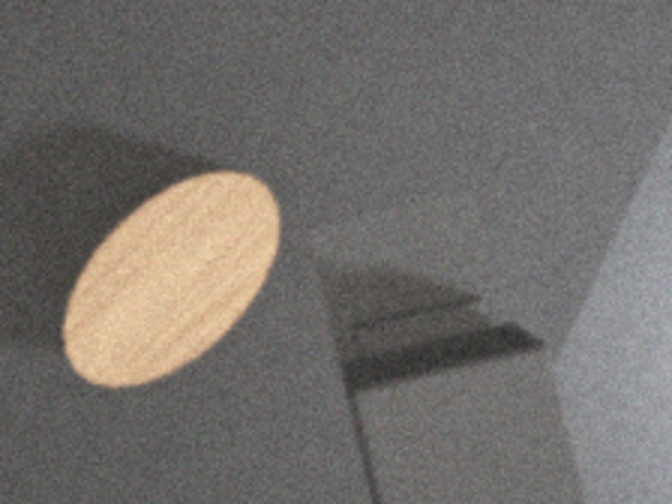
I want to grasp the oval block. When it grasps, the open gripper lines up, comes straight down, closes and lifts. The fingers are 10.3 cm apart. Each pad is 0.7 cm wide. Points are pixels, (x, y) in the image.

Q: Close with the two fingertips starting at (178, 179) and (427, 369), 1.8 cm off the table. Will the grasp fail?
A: Yes
